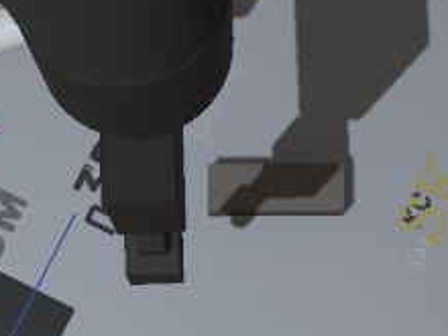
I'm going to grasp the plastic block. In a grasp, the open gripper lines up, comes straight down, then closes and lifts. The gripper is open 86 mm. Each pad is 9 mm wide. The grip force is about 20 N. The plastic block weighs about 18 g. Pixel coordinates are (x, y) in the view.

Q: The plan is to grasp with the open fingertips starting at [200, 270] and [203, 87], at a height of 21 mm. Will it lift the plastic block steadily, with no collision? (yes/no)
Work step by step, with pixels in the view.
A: Way in: clear.
Between the pads: nothing. They close 7 mm short of it.
Answer: no
